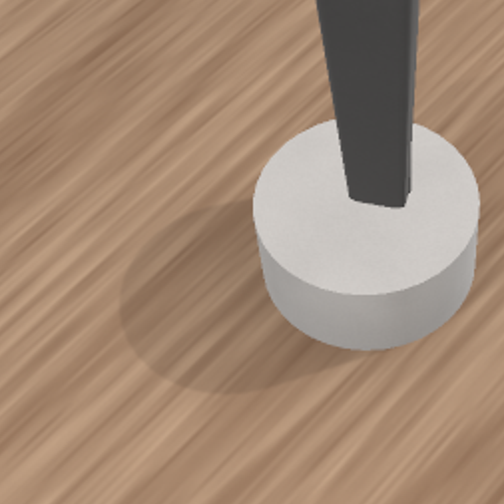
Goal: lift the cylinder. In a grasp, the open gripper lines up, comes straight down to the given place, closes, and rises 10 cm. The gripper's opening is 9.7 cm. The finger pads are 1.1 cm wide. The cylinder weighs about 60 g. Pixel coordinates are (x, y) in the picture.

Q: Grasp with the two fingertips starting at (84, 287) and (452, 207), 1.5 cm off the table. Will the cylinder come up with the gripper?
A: No.
